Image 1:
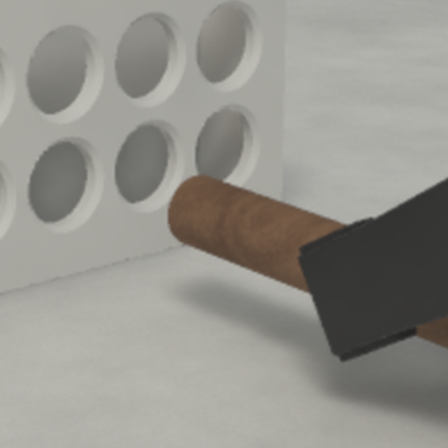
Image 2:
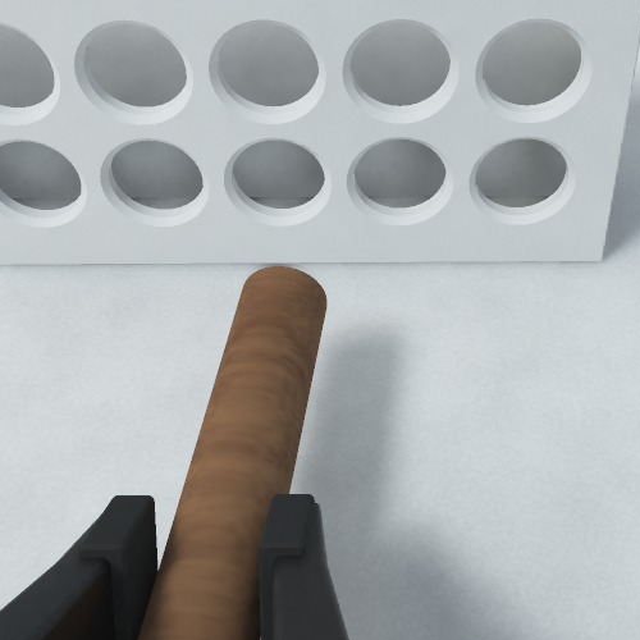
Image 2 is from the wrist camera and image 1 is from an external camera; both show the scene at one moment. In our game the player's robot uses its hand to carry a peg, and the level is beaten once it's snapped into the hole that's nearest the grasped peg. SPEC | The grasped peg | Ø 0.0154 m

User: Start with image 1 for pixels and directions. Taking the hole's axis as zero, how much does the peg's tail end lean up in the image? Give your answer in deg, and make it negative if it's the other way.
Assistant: -2.6

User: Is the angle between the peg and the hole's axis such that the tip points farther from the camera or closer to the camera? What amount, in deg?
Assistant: 4.8 degrees farther

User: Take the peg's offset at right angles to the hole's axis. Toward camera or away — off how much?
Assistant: 3.5 mm away from the camera.
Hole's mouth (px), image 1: (66, 185)
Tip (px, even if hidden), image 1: (192, 208)
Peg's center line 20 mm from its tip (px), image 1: (252, 231)
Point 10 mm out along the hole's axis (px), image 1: (95, 193)
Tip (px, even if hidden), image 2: (285, 294)
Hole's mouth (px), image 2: (277, 183)
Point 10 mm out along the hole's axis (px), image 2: (273, 212)
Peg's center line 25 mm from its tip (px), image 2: (260, 397)
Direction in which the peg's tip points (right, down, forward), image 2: [0.08, -0.67, 0.74]
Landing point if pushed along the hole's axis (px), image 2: (298, 177)
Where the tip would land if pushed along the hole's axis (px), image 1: (81, 175)
